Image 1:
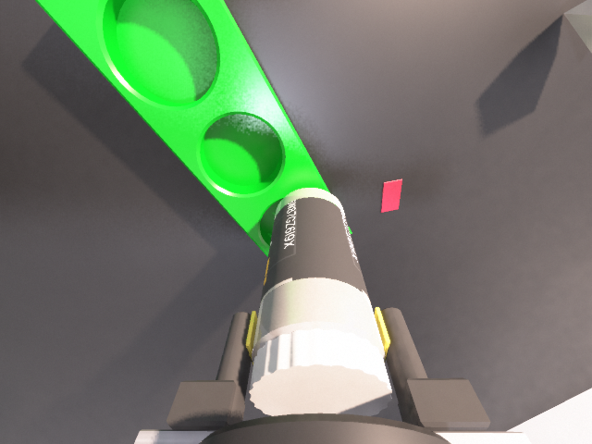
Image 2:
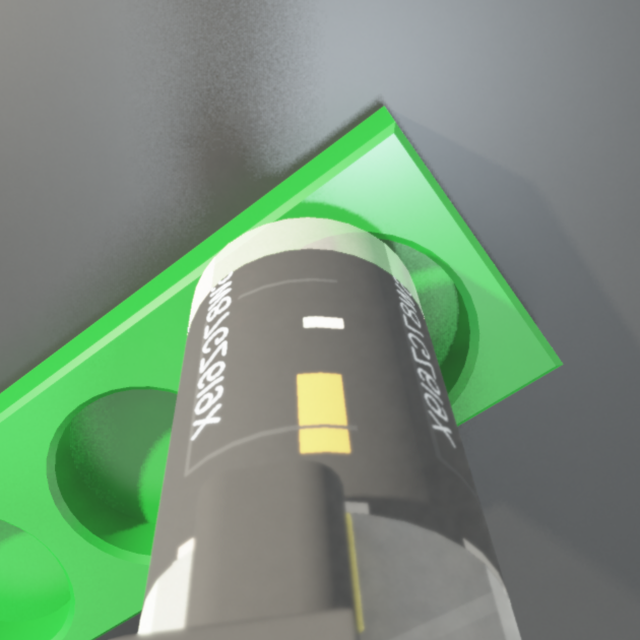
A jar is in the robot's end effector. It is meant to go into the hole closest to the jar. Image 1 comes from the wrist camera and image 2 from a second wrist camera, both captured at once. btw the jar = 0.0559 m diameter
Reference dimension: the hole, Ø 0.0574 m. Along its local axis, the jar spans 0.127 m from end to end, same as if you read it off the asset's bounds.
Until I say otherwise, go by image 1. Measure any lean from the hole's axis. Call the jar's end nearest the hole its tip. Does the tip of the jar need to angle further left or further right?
Further left
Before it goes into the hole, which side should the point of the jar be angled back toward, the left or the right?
It should be angled back toward the left.
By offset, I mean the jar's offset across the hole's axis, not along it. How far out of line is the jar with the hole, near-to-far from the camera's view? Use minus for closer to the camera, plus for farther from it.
-9.1 mm
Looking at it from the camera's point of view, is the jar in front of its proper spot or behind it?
front
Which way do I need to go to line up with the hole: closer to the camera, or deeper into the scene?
Deeper into the scene.
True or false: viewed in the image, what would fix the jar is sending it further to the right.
False
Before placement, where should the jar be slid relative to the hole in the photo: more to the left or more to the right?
It should be slid more to the left.
